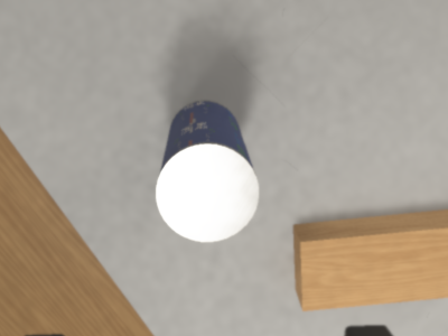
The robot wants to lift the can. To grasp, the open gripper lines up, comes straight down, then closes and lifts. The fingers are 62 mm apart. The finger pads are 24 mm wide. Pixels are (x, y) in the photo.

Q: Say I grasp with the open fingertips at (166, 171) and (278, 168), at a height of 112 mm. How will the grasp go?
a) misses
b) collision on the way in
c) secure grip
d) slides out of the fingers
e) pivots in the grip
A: b
